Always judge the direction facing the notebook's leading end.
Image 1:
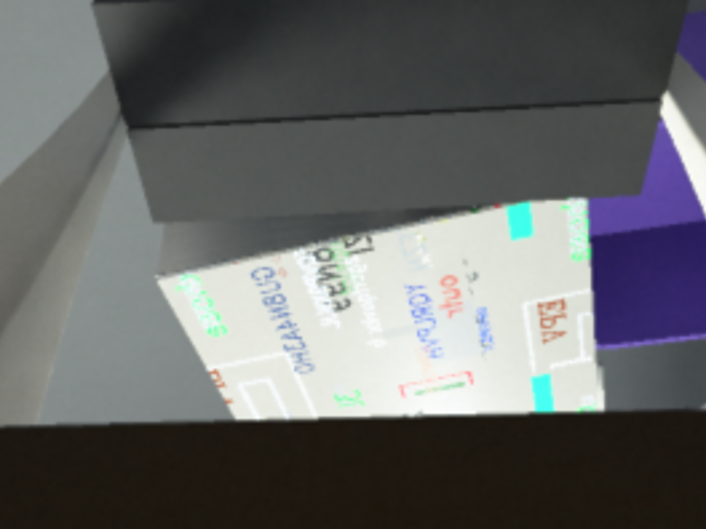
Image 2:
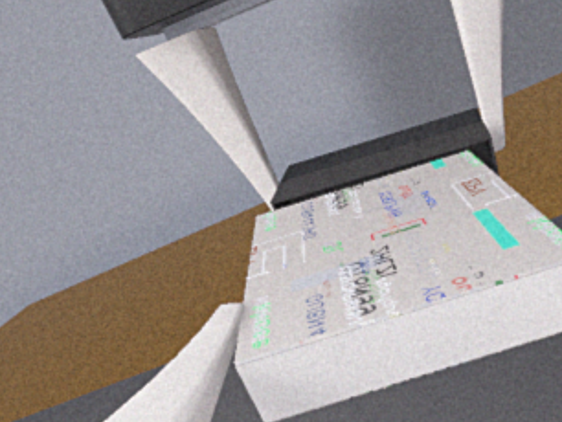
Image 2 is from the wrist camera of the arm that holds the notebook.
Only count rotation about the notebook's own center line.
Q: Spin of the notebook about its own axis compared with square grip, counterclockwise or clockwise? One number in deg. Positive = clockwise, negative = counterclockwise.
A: +12.9
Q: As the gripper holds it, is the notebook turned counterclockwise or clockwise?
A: clockwise
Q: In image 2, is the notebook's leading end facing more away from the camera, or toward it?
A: away
